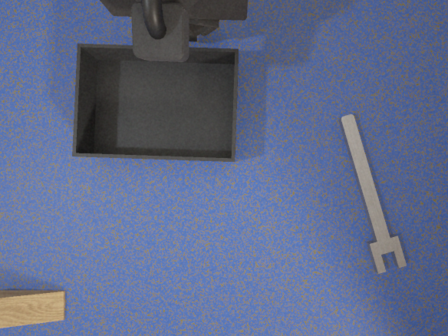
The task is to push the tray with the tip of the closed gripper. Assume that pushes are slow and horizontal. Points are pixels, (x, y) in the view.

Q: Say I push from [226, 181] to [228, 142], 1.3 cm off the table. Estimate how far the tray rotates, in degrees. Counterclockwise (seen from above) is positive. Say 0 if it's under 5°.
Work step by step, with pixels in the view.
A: In the view, it goes mostly up.
The center of mass is at [162, 107].
The push's line passes right of the center of mass.
Pushing up, right of the center of mass, turns it counterclockwise.
Answer: 15
